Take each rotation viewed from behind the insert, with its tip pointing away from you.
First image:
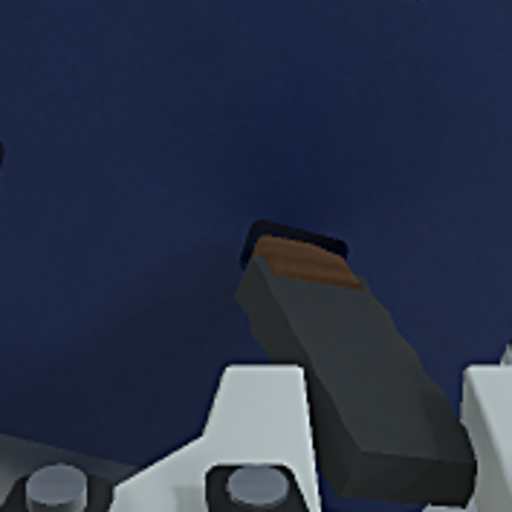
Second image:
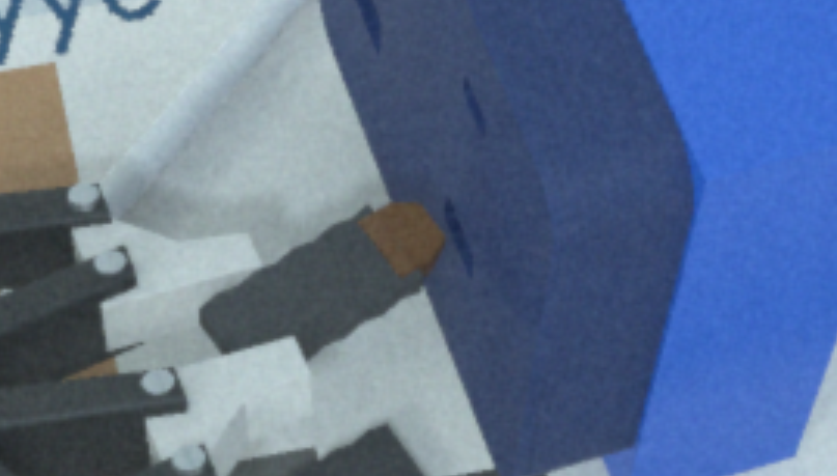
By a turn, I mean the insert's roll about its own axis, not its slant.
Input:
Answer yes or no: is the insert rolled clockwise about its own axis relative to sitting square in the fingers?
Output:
Yes
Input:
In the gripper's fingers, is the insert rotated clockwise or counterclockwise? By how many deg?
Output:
Clockwise, 21°
